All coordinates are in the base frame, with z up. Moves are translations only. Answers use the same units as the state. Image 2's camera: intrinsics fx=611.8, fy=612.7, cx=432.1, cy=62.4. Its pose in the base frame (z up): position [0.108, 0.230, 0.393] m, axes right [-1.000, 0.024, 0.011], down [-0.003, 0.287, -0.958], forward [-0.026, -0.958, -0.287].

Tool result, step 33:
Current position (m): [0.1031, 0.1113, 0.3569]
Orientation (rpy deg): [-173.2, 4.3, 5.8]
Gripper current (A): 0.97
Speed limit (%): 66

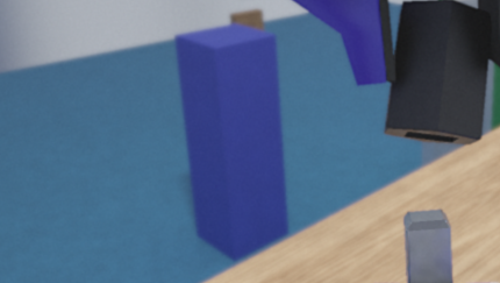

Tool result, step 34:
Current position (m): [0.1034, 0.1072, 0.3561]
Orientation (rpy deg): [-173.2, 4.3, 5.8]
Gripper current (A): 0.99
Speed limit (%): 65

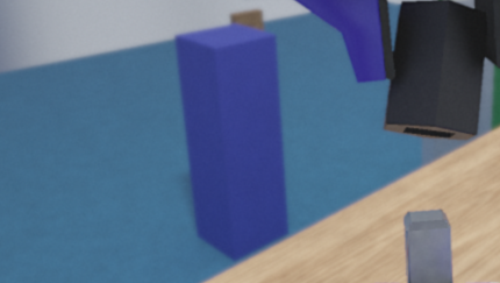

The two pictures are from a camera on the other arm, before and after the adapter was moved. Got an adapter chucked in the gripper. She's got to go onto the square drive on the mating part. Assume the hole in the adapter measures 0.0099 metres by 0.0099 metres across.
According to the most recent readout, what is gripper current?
0.99 A

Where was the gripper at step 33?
[0.1031, 0.1113, 0.3569]

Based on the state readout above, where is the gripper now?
[0.1034, 0.1072, 0.3561]
